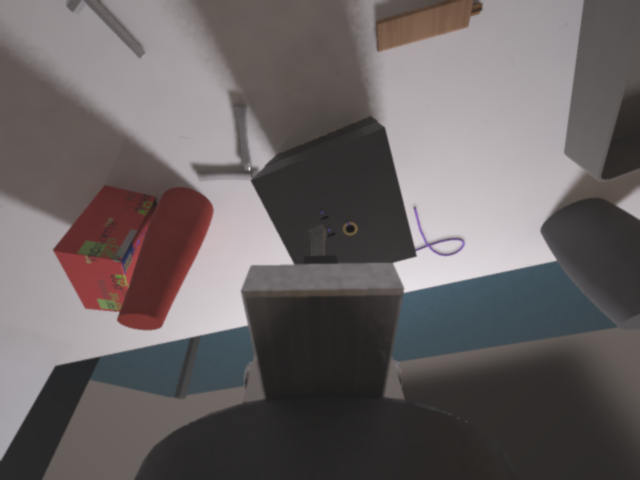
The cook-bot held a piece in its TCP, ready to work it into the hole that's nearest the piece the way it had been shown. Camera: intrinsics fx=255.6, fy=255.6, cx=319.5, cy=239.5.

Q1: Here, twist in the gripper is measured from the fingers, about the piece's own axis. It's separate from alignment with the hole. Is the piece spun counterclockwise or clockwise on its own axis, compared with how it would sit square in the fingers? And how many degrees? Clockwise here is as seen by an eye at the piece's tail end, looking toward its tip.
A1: Can't tell exactly from this view: somewhere between 3 degrees clockwise and 30 degrees counterclockwise. I'd look again from closer, or from another side.

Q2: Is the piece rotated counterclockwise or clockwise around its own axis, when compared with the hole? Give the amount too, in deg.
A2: Unclear from this view: probably between 23 degrees clockwise and 10 degrees counterclockwise. A closer look or another angle would help.

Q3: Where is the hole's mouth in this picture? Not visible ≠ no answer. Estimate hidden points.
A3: (324, 217)

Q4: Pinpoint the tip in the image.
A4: (317, 226)

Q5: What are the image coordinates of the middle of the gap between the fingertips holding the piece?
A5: (320, 273)

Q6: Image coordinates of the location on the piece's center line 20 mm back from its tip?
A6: (318, 243)

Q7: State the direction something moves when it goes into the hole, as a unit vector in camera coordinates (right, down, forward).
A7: [0.07, -0.49, 0.87]

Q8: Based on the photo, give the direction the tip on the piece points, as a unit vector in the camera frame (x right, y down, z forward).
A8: [-0.01, -0.52, 0.85]

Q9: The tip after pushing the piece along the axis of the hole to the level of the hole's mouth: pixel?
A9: (319, 219)

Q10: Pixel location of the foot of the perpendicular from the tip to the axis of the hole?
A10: (323, 223)
